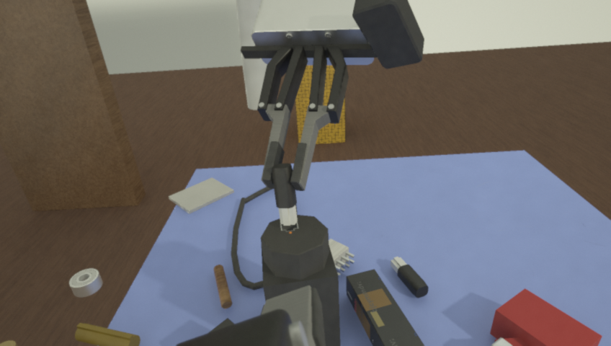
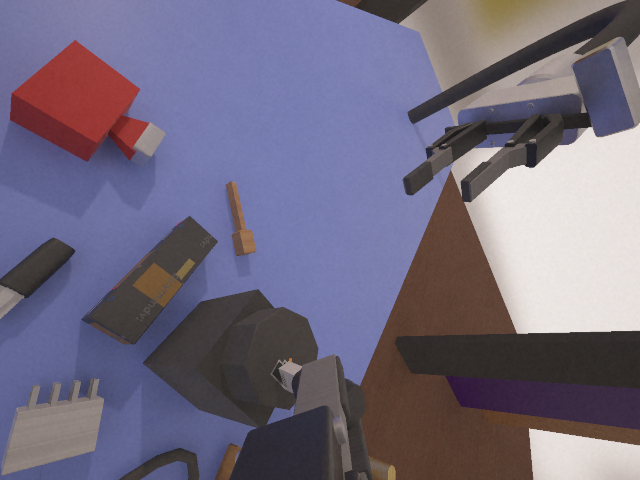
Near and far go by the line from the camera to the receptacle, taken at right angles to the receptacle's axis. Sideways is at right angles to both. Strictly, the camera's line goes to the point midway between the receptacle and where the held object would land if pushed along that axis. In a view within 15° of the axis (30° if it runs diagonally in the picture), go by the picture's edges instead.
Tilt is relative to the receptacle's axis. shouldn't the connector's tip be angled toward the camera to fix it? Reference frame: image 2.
yes
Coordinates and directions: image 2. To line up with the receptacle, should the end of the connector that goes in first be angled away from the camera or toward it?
toward
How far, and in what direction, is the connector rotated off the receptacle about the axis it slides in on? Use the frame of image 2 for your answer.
23.4 degrees clockwise
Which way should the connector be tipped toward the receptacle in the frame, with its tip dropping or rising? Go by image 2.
dropping
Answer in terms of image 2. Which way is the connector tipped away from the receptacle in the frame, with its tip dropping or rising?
rising
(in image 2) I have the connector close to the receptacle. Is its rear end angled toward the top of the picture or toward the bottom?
Bottom
